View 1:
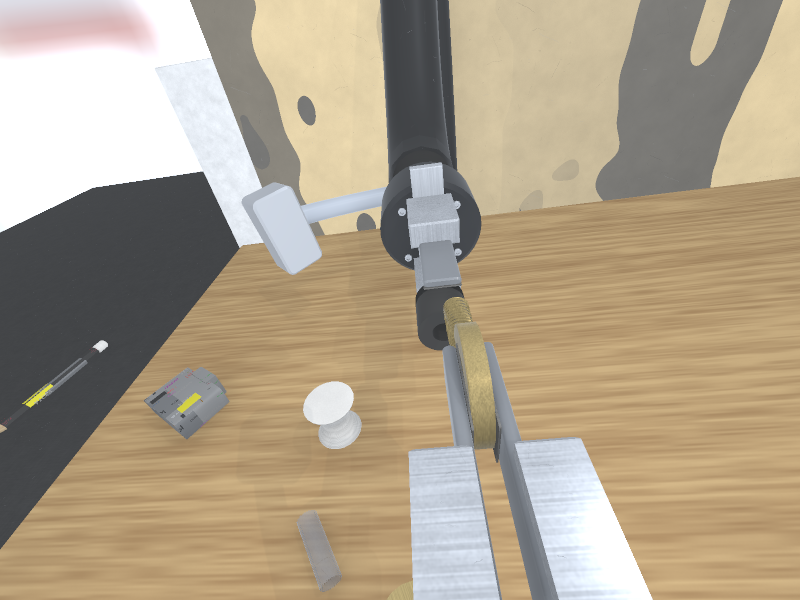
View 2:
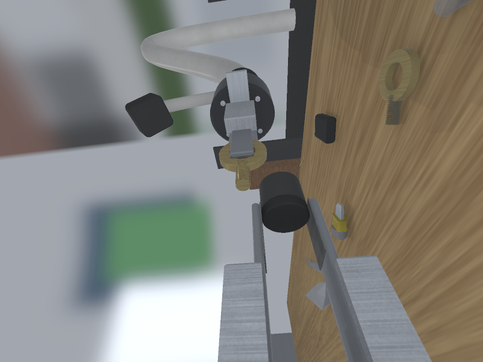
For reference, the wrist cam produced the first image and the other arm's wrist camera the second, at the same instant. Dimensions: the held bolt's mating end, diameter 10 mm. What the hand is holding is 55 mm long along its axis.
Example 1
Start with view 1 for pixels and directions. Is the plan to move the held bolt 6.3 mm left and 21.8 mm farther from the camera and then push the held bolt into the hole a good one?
Yes. It's already straight, so go ahead.
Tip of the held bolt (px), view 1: (455, 306)
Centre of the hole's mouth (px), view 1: (444, 332)
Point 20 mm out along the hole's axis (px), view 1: (450, 367)
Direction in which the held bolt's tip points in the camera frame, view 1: [-0.01, -0.63, 0.78]
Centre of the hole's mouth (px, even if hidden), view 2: (279, 187)
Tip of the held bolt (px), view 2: (243, 185)
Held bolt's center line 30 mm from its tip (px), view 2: (242, 159)
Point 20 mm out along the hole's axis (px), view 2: (275, 167)
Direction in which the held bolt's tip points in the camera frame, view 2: [0.00, 0.66, -0.75]
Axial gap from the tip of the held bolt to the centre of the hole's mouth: 9.0 mm
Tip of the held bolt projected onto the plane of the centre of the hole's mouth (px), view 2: (243, 195)
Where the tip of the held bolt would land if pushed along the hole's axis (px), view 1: (452, 292)
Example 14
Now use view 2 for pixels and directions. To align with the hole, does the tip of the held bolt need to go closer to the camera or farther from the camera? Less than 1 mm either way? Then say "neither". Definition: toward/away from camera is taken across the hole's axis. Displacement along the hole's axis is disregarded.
Closer
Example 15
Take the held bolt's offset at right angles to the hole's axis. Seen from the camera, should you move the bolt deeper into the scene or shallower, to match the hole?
Shallower
